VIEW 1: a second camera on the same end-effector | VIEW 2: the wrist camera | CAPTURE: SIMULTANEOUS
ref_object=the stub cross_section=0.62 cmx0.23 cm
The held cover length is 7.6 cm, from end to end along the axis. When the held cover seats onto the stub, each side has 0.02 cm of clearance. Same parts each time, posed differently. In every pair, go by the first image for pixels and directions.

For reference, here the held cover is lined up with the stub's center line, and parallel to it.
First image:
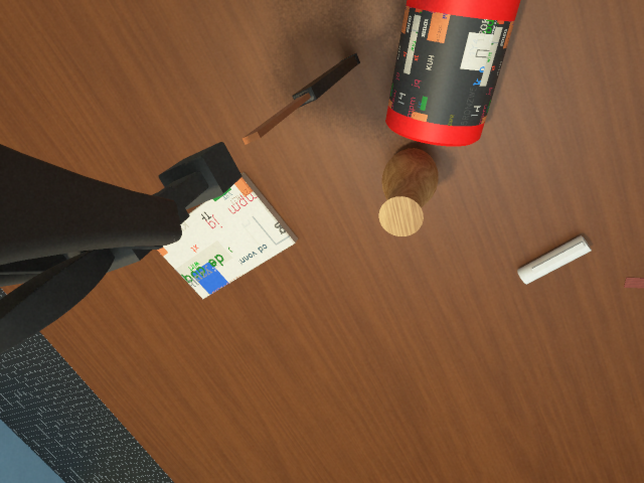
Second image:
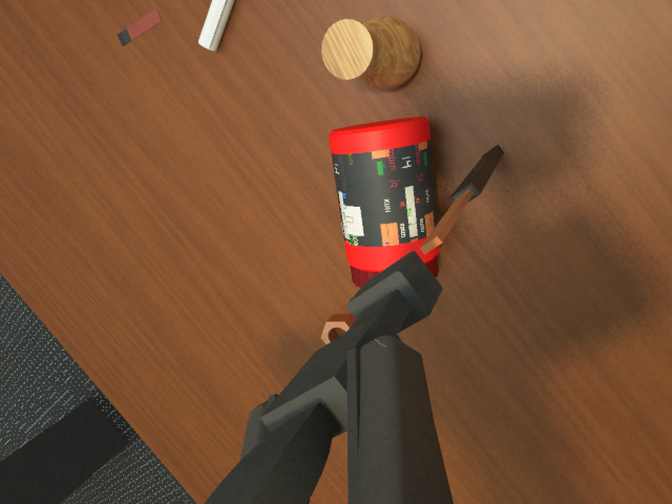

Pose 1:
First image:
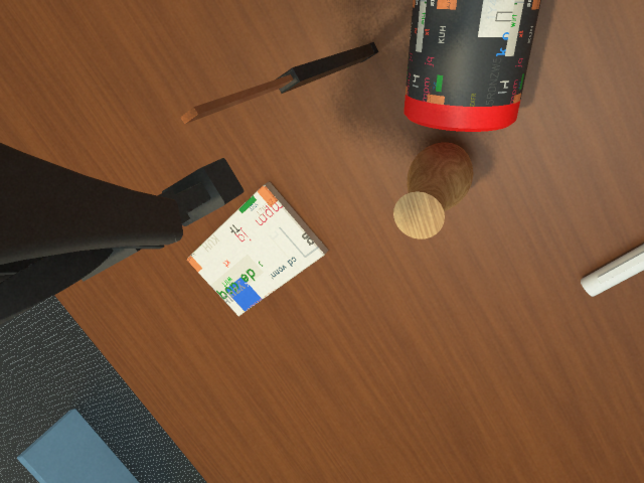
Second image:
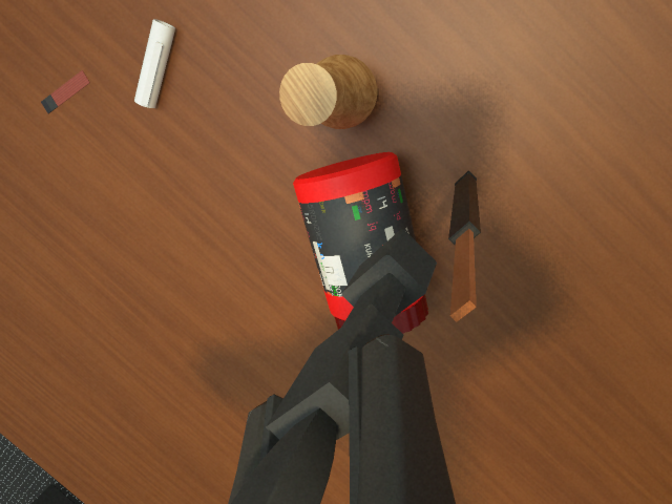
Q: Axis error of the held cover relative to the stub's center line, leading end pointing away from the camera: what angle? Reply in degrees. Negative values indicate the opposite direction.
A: 10
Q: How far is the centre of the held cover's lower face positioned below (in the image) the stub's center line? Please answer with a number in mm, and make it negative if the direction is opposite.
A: 20.1
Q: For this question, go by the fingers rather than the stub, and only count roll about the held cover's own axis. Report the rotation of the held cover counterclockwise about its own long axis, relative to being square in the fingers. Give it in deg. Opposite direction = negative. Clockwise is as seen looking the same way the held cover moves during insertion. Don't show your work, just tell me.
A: 6

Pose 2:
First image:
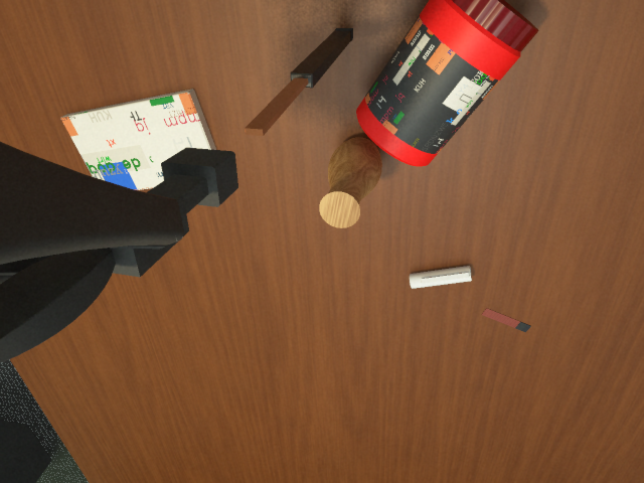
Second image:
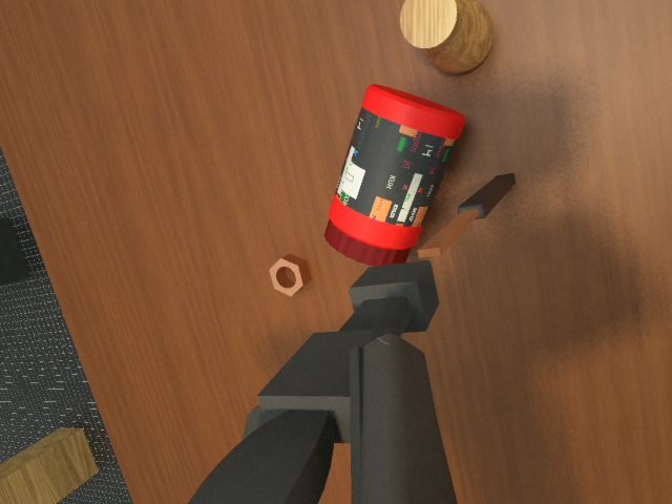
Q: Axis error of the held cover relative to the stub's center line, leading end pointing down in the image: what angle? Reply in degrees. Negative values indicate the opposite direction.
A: 5
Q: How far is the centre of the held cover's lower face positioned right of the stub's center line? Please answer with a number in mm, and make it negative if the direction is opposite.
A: -1.9
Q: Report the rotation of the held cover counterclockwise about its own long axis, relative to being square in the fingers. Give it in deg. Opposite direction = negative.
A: -26
